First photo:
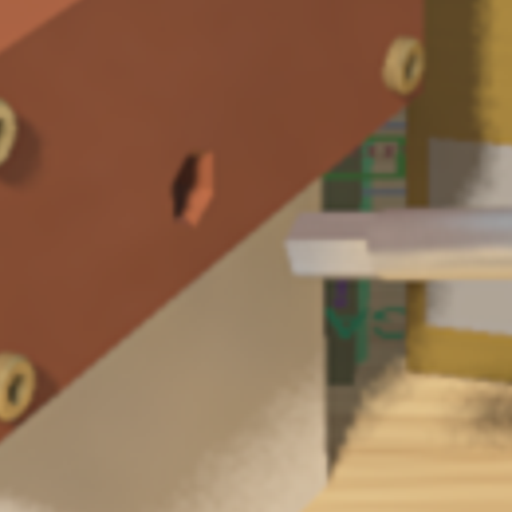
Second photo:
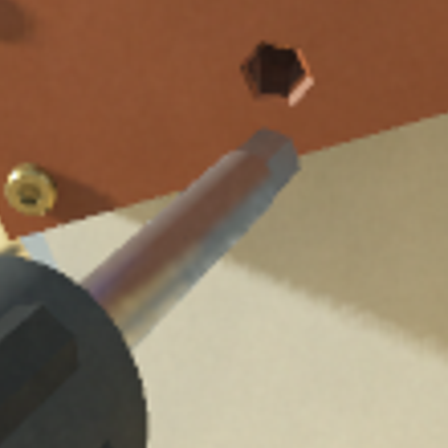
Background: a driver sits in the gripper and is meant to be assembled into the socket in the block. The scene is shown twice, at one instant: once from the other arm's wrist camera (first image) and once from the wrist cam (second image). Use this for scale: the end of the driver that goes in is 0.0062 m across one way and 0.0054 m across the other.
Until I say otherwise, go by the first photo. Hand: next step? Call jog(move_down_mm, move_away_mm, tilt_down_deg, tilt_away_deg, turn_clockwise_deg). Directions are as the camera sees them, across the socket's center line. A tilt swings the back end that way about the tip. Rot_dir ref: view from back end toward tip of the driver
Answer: jog(-2.6, -0.5, 12, 16, -2)
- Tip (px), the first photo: (304, 246)
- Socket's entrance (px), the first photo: (192, 187)
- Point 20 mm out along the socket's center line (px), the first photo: (384, 236)
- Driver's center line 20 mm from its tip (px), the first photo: (479, 243)
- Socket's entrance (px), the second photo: (276, 73)
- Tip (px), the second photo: (272, 157)
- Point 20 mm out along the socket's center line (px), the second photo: (268, 174)
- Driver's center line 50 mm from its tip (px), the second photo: (91, 329)
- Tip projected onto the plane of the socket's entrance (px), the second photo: (277, 96)
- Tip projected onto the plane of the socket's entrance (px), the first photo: (188, 216)
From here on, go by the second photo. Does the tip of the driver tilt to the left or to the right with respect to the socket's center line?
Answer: Right
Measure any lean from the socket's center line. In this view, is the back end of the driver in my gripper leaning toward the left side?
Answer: Yes
